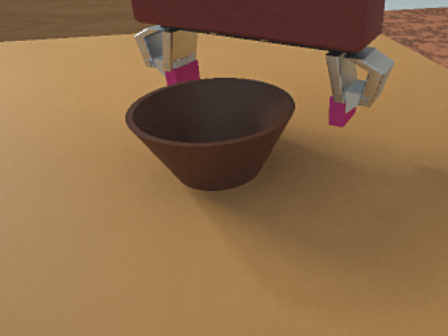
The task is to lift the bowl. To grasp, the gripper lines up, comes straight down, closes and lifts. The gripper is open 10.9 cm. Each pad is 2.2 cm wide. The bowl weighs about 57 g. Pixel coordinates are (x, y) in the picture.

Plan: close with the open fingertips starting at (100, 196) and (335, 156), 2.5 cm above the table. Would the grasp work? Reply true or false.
false
